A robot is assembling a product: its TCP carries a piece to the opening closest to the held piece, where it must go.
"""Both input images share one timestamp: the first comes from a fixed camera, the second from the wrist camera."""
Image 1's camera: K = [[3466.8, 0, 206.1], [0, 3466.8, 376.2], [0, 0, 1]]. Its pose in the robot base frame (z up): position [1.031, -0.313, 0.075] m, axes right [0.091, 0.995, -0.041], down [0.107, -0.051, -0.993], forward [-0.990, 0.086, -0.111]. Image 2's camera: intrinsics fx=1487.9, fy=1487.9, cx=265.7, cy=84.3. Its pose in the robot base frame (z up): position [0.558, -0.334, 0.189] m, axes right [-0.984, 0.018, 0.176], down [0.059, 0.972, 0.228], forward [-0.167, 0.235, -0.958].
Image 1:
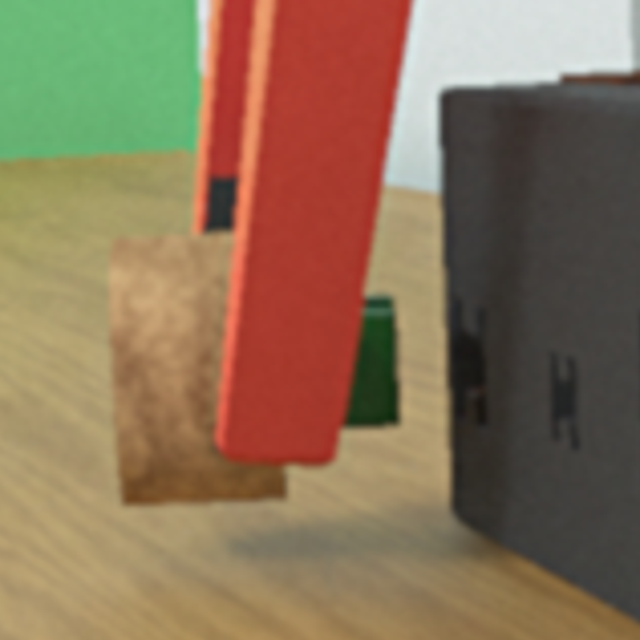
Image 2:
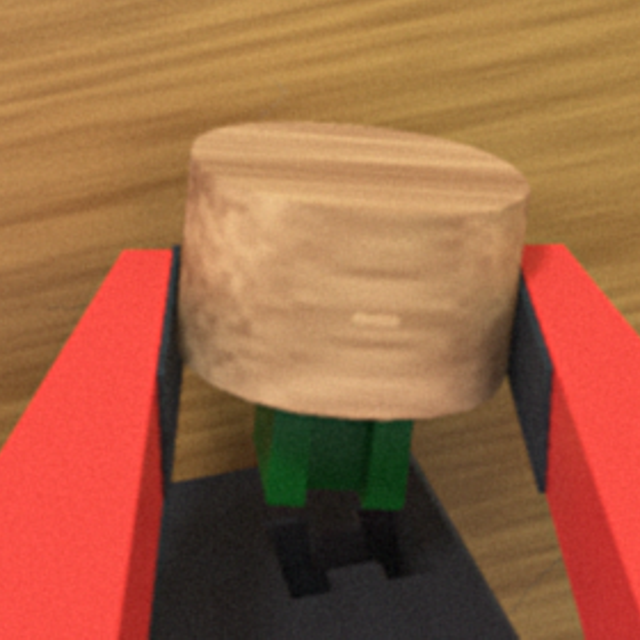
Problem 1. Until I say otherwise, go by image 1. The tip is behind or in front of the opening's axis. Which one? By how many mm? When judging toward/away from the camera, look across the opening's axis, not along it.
In front, 2.1 mm
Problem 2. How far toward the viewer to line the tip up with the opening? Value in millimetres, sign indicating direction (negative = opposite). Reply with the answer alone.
-2.1
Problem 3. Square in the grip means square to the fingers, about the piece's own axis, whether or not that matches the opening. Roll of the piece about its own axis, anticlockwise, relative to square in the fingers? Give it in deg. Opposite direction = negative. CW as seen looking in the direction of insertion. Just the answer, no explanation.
6
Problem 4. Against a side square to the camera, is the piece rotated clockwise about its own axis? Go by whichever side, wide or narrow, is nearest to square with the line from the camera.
Yes
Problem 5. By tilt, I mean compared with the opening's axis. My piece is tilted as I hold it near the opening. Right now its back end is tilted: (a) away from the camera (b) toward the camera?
a
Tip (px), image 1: [397, 359]
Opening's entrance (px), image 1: [468, 363]
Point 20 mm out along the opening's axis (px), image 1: [338, 371]
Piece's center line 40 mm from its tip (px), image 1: [129, 371]
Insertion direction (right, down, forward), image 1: [0.98, -0.06, 0.18]
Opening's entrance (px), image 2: [345, 545]
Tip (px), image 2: [324, 475]
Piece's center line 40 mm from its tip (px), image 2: [357, 176]
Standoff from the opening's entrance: 11.4 mm
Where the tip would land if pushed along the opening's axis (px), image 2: [333, 554]
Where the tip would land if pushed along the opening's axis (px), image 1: [471, 355]
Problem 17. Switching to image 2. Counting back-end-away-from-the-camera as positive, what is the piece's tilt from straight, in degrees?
2 degrees
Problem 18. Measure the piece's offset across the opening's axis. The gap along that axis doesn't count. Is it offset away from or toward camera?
Toward
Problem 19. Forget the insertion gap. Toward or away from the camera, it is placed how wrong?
Too much toward the camera
